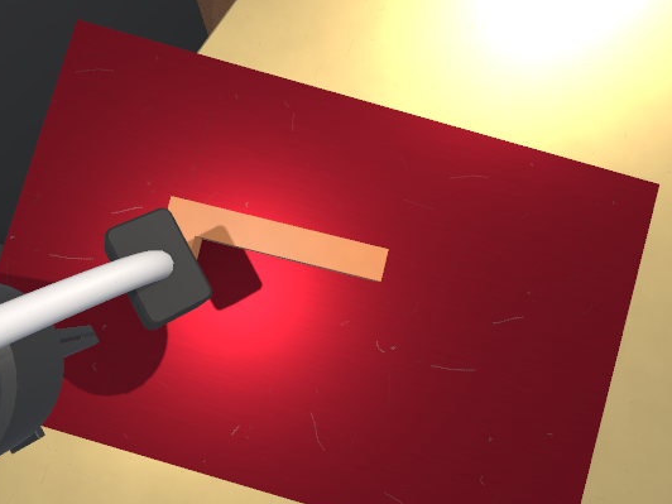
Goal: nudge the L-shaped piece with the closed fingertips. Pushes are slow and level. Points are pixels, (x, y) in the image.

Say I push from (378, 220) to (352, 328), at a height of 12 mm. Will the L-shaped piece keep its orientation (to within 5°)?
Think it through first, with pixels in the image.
In the image, it goes mostly down.
The center of mass is at (249, 248).
The push's line passes right of the center of mass.
Pushing down, right of the center of mass, turns it clockwise.
Answer: No.
